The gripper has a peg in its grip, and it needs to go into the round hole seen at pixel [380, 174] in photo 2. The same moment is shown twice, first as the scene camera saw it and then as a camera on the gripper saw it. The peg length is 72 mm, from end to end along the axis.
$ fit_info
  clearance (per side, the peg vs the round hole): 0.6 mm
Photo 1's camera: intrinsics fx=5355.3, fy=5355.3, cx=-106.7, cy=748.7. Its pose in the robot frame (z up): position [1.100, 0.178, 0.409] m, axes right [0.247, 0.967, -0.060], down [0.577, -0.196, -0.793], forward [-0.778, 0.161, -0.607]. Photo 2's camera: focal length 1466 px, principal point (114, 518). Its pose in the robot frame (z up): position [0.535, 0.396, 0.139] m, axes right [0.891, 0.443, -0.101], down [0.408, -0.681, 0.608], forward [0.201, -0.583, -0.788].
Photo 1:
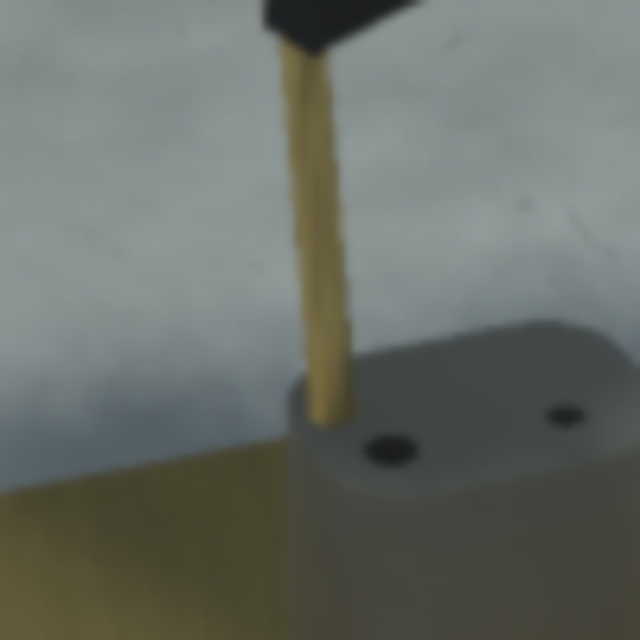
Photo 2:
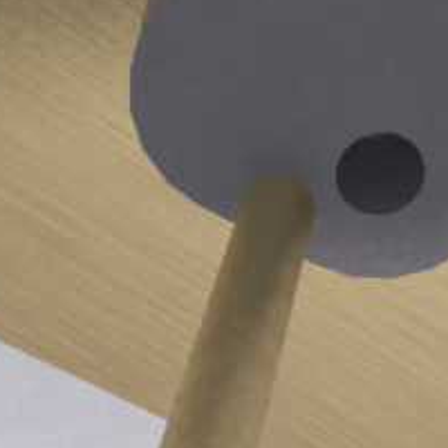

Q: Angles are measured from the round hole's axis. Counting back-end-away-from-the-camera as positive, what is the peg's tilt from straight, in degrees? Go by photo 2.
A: -2 degrees
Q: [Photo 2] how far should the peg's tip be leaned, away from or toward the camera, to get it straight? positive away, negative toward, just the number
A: -2°
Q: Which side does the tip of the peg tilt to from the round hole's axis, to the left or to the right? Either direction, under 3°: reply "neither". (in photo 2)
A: right
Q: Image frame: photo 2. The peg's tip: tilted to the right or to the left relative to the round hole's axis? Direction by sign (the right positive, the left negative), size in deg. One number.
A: 6
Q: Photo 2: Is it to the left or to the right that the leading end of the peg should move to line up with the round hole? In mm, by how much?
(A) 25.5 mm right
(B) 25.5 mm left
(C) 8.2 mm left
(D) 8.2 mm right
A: D
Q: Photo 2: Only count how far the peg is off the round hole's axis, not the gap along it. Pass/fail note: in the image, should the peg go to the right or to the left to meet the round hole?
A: To the right
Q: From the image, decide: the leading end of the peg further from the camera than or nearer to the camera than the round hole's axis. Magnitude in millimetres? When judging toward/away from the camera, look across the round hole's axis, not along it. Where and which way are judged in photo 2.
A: further, 1.1 mm
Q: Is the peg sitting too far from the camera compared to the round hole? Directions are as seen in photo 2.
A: Yes
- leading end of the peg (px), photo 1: (334, 418)
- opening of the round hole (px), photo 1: (391, 450)
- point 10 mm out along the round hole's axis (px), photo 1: (390, 384)
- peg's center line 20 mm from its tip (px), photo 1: (322, 278)
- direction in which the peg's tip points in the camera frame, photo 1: [0.12, 0.84, 0.53]
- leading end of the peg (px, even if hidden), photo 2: (279, 204)
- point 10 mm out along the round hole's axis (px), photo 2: (385, 229)
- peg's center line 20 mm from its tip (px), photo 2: (246, 320)
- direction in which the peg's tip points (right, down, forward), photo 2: [0.21, -0.58, 0.79]
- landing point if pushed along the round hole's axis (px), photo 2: (279, 193)
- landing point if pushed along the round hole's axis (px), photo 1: (334, 432)
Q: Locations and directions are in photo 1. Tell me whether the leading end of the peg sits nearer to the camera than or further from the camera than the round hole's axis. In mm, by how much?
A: further, 4.3 mm
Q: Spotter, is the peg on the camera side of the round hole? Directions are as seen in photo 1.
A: No
